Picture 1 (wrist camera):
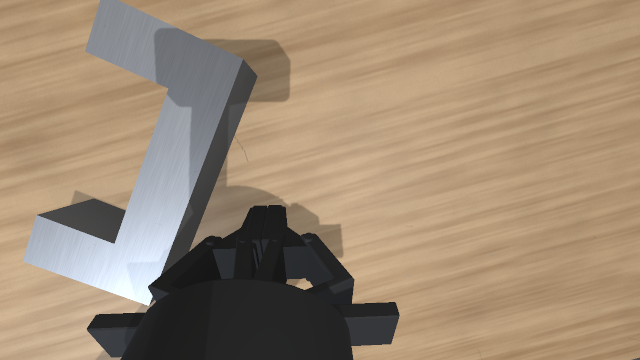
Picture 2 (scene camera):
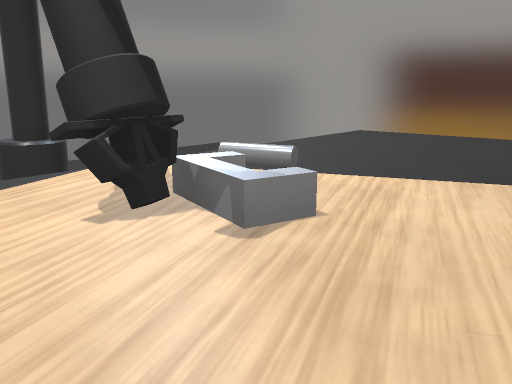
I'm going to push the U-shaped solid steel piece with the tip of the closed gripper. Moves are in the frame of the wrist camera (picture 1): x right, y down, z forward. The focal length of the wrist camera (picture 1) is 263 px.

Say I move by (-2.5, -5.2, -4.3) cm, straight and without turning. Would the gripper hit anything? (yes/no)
yes

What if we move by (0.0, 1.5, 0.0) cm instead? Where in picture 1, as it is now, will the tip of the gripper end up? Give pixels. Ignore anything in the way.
(270, 248)
